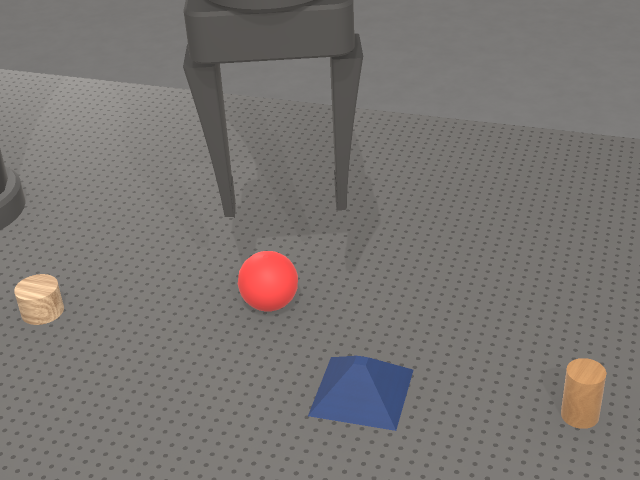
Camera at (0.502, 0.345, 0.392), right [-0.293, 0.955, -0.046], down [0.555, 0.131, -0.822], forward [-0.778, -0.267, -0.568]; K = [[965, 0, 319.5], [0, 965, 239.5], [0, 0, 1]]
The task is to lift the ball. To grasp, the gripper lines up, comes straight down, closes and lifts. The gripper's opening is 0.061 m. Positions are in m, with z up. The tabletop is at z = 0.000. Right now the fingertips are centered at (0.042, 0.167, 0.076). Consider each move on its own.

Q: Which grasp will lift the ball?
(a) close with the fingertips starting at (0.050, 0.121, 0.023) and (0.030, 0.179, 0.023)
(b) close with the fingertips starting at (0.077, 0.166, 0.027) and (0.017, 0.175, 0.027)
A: (a)

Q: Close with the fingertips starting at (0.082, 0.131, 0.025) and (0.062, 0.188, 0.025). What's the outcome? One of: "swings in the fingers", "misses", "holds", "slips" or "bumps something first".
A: misses

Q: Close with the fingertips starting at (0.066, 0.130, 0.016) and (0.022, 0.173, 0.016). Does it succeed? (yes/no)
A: yes

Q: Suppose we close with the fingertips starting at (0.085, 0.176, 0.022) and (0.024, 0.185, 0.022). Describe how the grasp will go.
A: The fingers miss it, and close on air.

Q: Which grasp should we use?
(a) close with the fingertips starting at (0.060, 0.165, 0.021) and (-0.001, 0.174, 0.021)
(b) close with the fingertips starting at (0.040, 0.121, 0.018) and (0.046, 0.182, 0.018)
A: (b)
